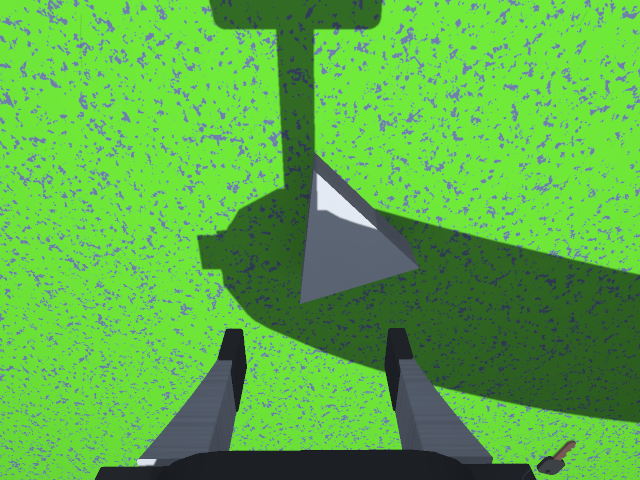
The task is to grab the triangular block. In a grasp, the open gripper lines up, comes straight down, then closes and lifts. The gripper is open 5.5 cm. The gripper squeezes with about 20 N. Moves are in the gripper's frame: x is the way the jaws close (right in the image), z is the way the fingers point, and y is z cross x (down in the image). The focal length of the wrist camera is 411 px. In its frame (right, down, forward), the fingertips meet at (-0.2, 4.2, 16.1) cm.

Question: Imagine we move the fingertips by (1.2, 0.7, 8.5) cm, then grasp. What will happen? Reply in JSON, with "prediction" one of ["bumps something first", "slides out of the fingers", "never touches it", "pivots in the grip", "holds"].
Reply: {"prediction": "bumps something first"}
